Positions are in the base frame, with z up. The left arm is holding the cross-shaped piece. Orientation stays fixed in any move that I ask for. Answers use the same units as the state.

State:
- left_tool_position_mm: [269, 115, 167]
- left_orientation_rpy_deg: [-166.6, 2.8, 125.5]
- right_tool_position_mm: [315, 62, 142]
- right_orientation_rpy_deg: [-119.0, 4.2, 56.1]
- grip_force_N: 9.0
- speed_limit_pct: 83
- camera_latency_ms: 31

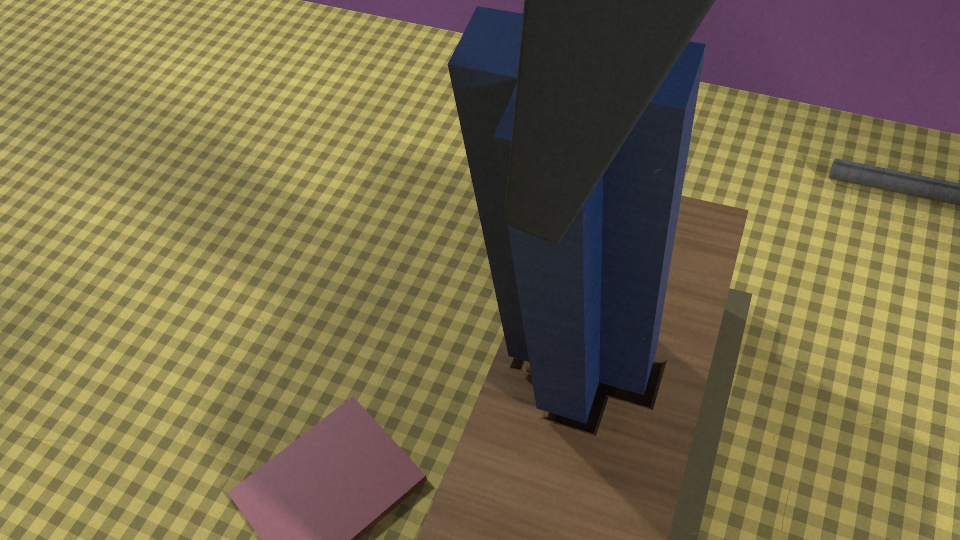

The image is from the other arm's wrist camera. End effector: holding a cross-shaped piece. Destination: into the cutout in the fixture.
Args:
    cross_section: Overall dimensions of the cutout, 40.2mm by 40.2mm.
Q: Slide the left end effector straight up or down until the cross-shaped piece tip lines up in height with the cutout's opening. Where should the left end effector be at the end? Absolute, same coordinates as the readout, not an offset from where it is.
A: [269, 115, 161]
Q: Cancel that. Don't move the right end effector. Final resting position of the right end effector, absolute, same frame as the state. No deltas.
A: [315, 62, 142]
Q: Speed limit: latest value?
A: 83%
